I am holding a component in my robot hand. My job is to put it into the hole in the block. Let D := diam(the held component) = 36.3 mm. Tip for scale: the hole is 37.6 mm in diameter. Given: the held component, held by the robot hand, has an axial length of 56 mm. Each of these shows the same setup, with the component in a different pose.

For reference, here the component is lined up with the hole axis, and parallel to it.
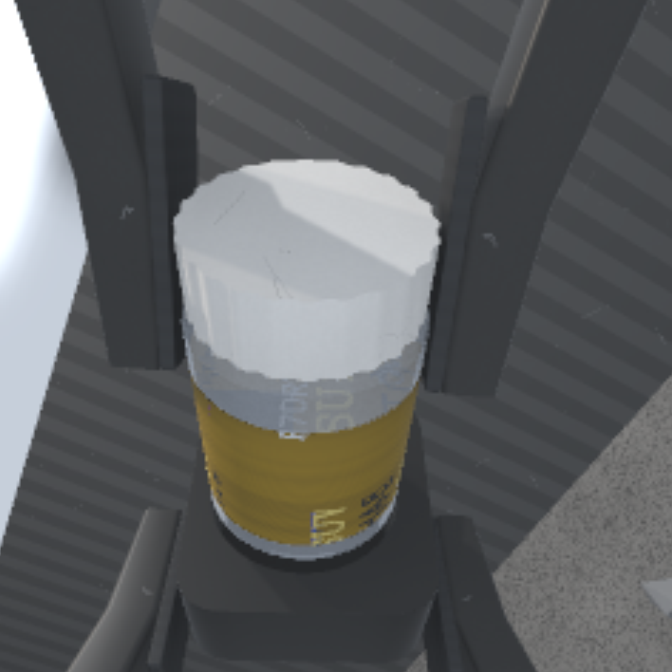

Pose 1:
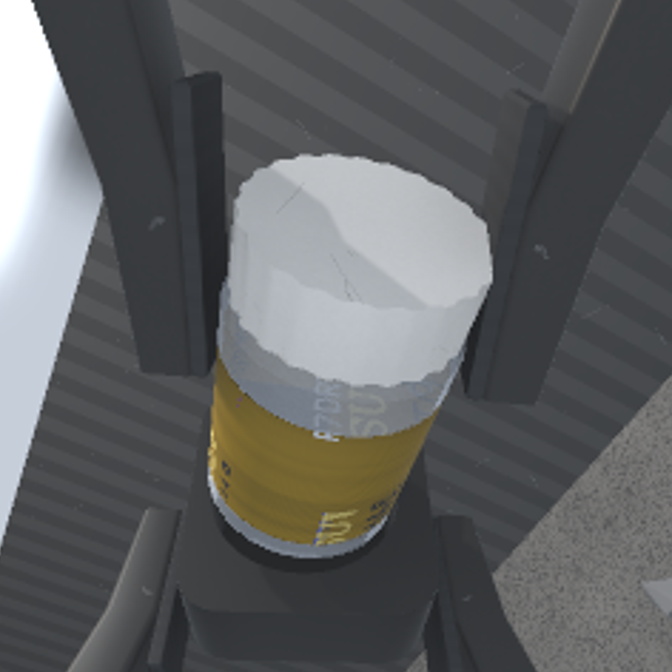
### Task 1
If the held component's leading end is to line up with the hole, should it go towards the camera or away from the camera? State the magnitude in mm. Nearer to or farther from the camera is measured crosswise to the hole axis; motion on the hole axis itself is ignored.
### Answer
away, 0.1 mm
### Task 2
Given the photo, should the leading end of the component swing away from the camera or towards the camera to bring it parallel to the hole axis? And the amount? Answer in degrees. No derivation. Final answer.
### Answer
towards, 1 deg
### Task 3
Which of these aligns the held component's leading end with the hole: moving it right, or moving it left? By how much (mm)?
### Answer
right, 0.6 mm
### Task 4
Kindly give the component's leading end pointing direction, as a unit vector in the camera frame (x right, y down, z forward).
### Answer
[-0.18, 0.59, 0.79]

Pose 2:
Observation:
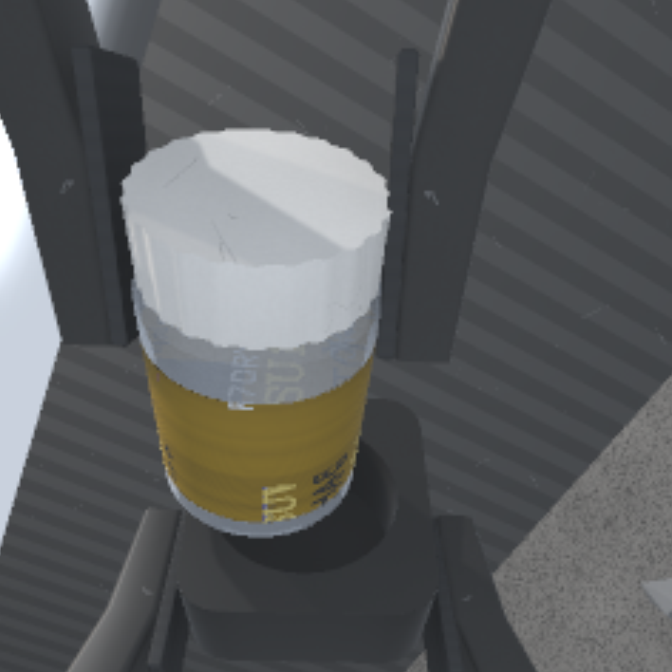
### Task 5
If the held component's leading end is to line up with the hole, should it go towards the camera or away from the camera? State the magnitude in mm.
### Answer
towards, 3.3 mm
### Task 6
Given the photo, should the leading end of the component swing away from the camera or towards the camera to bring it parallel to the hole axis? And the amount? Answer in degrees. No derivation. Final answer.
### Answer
0 deg
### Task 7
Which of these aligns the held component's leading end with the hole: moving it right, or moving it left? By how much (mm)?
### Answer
right, 8.4 mm
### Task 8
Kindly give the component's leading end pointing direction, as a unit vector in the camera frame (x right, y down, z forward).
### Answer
[-0.06, 0.61, 0.79]

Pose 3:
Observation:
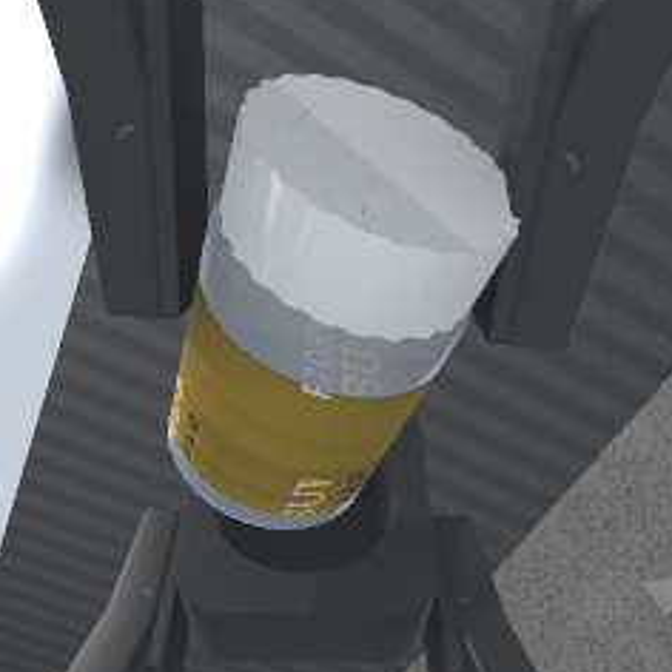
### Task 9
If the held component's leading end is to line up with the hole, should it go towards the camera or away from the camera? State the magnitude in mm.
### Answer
away, 0.8 mm
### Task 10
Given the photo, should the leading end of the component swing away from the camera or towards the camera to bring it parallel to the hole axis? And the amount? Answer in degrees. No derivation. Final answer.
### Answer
towards, 3 deg
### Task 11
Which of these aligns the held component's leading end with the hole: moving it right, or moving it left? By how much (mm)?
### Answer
right, 6.7 mm
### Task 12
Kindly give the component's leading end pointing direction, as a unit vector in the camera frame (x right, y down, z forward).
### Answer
[-0.30, 0.56, 0.77]

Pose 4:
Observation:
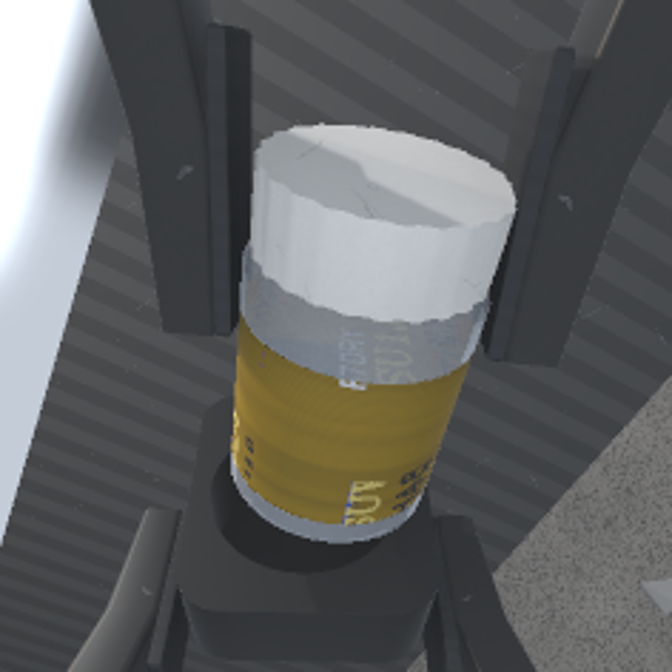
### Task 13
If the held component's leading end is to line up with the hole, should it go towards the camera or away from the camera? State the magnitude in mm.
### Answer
away, 1.2 mm
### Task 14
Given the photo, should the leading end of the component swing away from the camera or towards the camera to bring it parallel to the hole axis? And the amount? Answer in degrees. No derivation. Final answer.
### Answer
away, 7 deg
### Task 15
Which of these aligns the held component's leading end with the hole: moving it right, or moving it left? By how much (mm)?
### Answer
left, 4.3 mm
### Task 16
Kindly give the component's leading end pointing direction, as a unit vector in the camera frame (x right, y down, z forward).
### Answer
[-0.13, 0.70, 0.70]

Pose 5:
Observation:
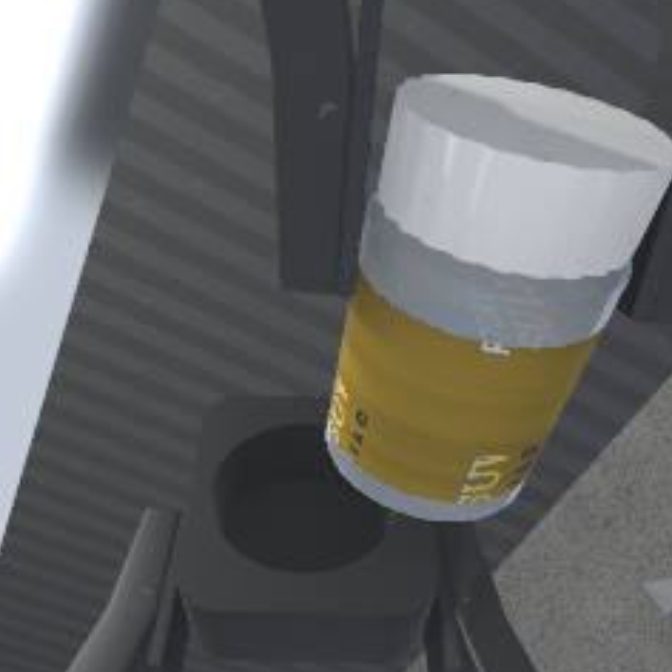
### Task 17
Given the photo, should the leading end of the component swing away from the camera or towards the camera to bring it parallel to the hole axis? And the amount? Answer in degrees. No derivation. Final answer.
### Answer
away, 7 deg
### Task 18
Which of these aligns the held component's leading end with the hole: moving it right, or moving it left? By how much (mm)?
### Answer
left, 21.6 mm
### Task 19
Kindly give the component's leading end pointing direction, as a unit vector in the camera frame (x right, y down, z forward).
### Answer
[-0.13, 0.69, 0.71]

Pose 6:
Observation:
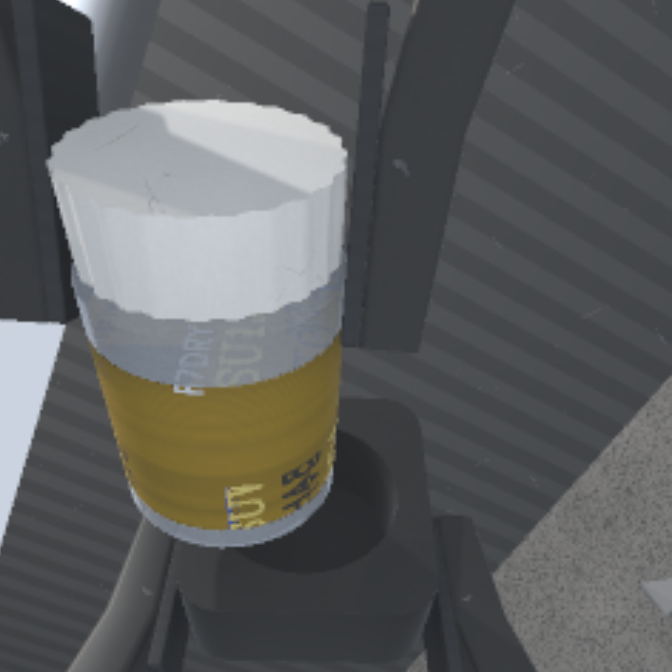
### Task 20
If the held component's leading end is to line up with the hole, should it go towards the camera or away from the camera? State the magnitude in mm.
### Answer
away, 3.3 mm
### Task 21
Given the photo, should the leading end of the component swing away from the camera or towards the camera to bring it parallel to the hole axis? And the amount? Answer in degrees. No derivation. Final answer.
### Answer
away, 4 deg
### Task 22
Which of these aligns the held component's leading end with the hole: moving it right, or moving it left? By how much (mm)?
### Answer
right, 13.3 mm
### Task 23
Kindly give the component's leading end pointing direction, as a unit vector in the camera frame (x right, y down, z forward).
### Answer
[-0.03, 0.67, 0.74]

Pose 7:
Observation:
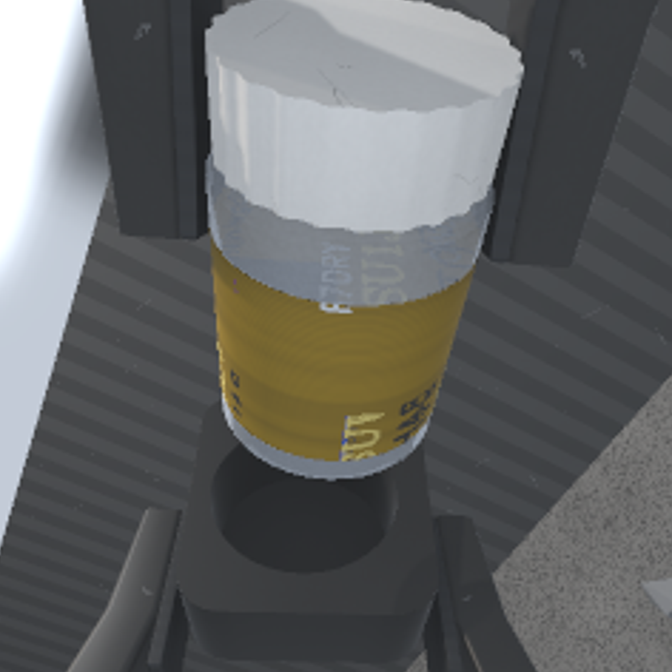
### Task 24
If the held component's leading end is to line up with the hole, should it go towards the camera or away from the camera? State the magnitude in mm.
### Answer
towards, 3.2 mm
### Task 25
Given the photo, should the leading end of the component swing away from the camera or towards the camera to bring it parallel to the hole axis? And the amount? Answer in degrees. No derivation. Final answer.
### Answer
towards, 1 deg
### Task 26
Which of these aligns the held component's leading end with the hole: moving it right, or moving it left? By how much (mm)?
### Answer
left, 3.7 mm
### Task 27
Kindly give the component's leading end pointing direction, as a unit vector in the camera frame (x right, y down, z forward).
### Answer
[-0.06, 0.61, 0.79]
